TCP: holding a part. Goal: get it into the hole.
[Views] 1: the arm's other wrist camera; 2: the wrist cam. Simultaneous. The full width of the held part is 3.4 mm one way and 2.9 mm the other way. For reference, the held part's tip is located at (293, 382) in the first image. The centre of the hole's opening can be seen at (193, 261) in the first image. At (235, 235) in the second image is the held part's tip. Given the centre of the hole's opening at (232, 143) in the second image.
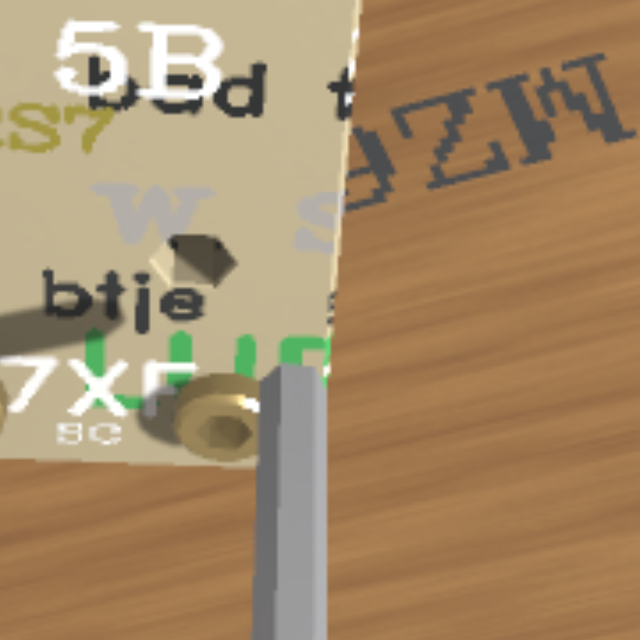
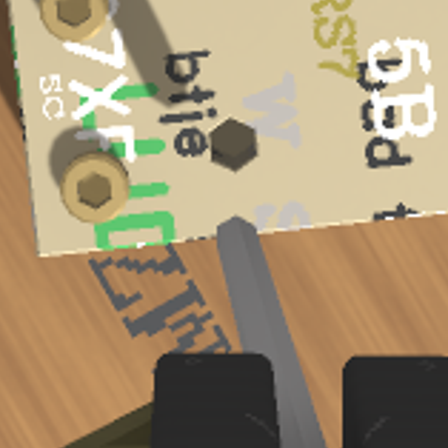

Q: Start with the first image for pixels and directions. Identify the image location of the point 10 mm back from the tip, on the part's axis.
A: (290, 552)

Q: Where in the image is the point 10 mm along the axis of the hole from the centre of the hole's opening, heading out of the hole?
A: (182, 422)

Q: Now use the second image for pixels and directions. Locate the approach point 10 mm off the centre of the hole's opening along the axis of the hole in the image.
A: (234, 177)

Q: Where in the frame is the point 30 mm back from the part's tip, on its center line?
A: (276, 380)

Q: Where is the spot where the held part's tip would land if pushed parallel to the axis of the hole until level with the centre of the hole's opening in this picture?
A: (234, 209)

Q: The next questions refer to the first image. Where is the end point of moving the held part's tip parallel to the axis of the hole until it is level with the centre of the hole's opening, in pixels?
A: (294, 272)

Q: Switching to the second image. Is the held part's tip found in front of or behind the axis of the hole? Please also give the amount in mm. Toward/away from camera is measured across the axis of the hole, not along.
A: behind, 5.4 mm

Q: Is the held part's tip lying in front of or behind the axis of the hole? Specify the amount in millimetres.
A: behind, 5.4 mm

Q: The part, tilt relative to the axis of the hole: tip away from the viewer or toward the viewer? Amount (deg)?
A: 0 degrees

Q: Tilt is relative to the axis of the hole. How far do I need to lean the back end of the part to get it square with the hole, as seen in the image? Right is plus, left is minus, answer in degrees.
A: -4°

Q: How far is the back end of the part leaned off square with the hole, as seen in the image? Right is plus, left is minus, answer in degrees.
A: 4°

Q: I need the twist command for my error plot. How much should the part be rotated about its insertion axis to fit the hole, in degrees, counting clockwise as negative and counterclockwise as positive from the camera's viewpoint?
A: 7°

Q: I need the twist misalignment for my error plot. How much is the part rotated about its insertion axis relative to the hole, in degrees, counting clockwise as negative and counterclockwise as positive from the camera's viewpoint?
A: -7°
